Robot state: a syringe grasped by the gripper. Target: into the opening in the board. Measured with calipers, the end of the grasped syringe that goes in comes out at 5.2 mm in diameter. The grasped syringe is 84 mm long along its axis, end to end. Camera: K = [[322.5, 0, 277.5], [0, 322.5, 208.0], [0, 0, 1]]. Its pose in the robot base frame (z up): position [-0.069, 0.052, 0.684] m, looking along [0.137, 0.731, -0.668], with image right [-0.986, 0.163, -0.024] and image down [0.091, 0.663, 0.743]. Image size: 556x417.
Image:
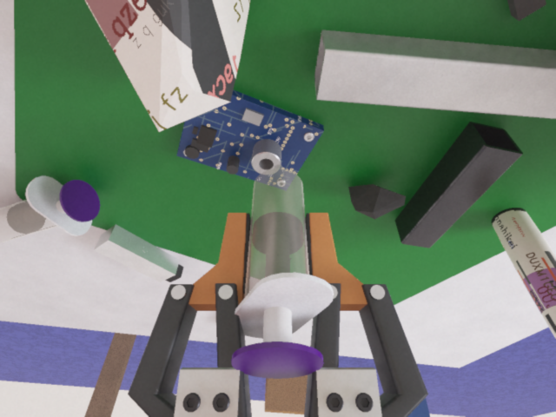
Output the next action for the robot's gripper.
Move the syringe 6 mm left and 8 mm farther from the camera. Then guide it straight in.

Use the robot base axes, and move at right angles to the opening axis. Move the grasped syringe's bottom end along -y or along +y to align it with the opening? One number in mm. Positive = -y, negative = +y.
-6

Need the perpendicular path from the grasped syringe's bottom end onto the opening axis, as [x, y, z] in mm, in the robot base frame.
[7.4, 6.4, 0.0]

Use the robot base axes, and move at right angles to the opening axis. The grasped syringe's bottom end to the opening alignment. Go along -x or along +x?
+x

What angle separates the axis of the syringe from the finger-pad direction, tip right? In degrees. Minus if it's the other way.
0.2

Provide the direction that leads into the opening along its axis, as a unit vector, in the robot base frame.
[0.00, 0.00, -1.00]
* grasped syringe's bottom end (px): [278, 168]
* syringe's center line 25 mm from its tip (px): [278, 208]
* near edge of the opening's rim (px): [266, 158]
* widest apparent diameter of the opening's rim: 15 px
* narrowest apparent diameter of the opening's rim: 11 px
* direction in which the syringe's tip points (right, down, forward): [0.00, -0.73, 0.69]
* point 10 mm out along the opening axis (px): [265, 178]
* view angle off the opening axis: 40.4 deg
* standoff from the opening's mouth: 11 mm
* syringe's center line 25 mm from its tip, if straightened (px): [276, 209]
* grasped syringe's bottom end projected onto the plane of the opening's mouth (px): [278, 152]
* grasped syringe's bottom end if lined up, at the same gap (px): [265, 180]
